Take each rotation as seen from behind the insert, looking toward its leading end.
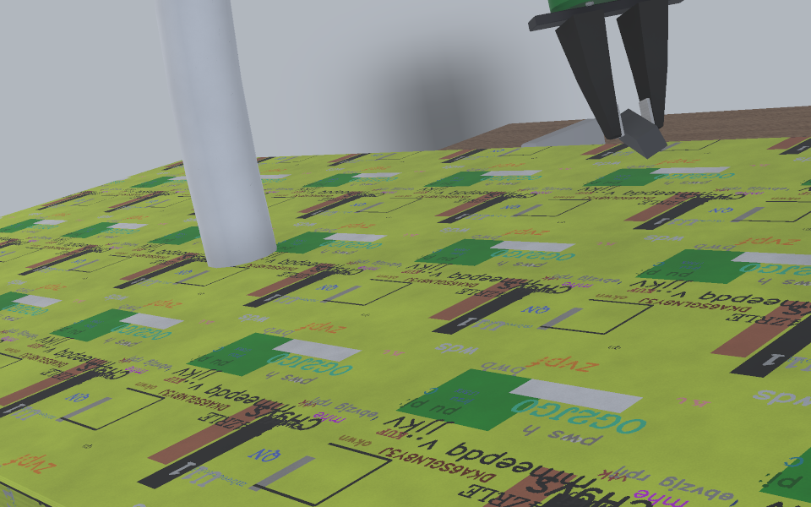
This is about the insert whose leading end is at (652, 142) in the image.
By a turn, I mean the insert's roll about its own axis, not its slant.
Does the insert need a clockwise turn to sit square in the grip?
No

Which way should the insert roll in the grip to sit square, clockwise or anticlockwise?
Anticlockwise
